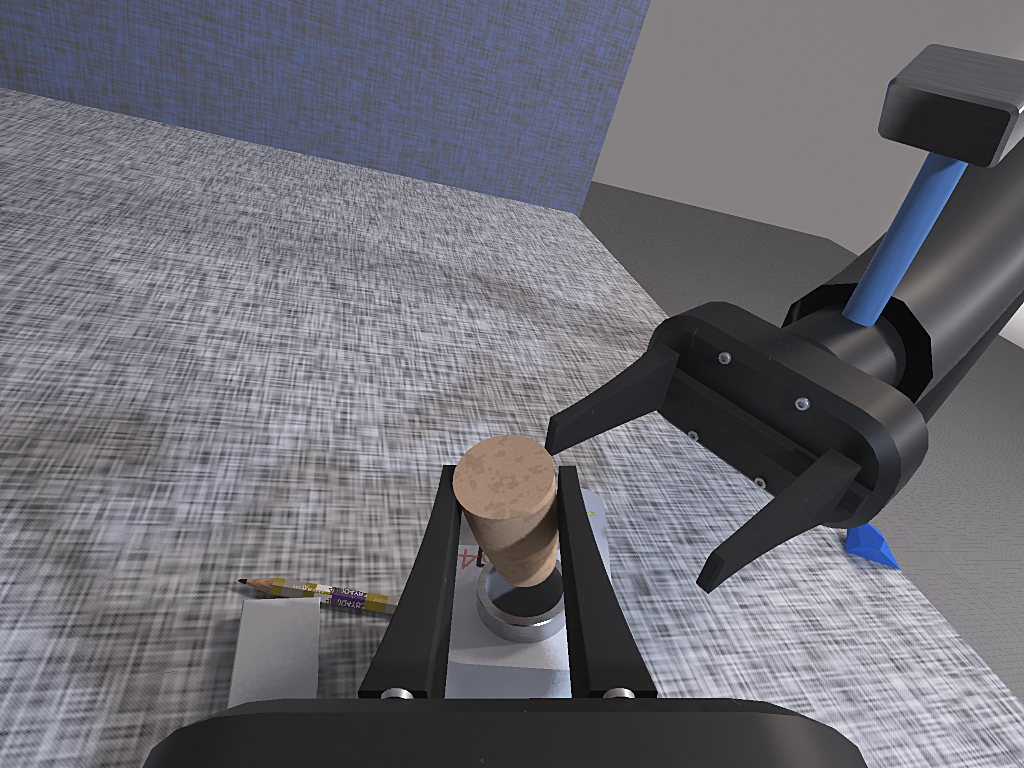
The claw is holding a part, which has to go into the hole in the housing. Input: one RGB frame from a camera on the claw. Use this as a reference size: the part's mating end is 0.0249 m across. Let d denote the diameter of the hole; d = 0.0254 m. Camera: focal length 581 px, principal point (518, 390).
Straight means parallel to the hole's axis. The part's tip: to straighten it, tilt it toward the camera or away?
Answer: Toward, by 15°.
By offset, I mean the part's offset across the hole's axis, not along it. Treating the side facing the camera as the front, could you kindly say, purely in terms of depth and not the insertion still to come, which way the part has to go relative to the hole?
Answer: Toward the back
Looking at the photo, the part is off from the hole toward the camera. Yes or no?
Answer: Yes
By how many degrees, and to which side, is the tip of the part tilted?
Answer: 8° to the right
